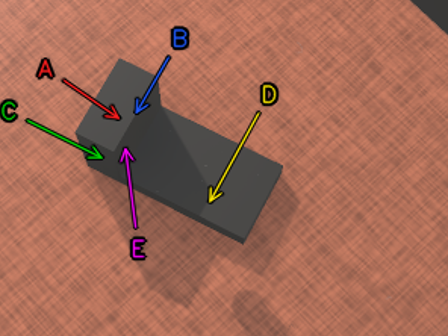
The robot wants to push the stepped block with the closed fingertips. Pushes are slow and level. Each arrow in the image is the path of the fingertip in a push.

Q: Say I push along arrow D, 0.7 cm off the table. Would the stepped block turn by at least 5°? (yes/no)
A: yes
